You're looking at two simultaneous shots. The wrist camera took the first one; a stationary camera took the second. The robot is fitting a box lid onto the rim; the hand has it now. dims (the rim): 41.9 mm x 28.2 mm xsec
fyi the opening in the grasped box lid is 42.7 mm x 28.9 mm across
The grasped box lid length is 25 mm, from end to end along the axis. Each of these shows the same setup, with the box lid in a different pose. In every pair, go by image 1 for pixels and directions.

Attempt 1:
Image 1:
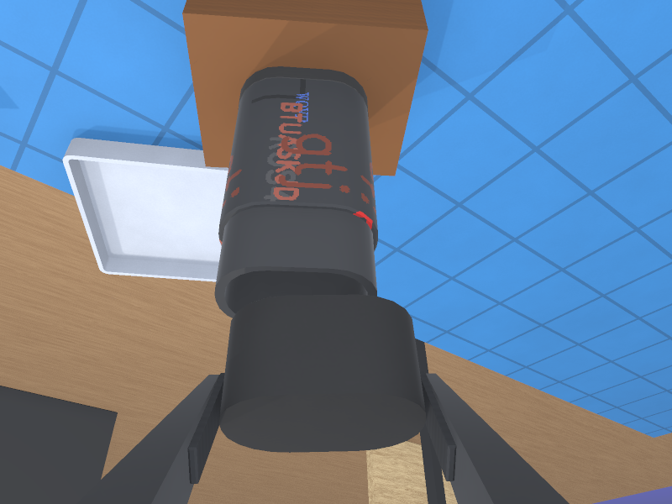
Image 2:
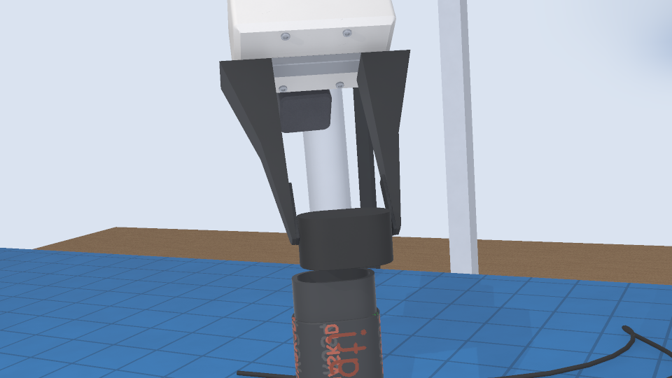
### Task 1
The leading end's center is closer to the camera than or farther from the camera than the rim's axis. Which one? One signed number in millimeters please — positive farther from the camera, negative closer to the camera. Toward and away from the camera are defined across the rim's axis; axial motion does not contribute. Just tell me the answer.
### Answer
+4
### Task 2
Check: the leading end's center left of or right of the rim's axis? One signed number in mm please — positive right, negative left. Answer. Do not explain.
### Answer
+7
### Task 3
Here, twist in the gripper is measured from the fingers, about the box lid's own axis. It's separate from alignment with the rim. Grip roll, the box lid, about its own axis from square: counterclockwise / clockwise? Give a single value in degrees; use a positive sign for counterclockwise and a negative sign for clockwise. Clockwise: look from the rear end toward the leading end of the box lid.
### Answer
0

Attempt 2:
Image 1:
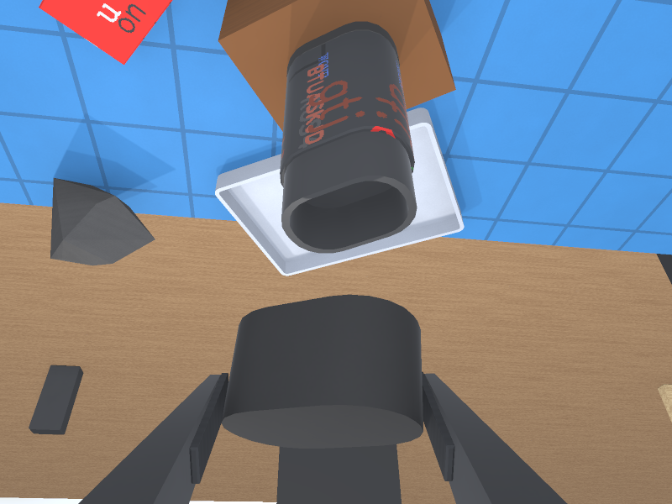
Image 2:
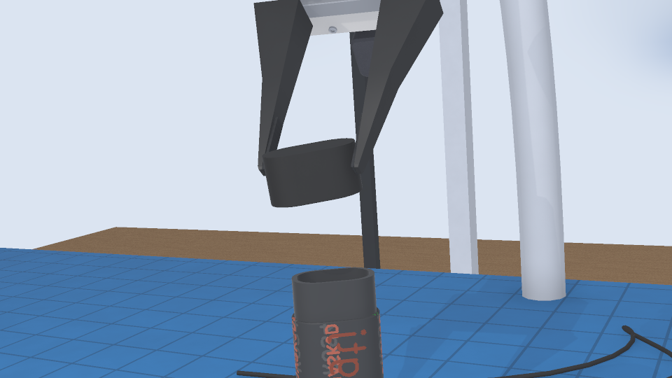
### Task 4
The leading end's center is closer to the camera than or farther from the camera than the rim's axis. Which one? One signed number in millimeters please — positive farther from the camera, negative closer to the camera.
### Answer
-2
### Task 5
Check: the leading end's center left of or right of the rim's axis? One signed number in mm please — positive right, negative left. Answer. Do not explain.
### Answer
-6
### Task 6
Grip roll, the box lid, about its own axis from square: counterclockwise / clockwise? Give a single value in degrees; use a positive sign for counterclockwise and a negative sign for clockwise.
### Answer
+26
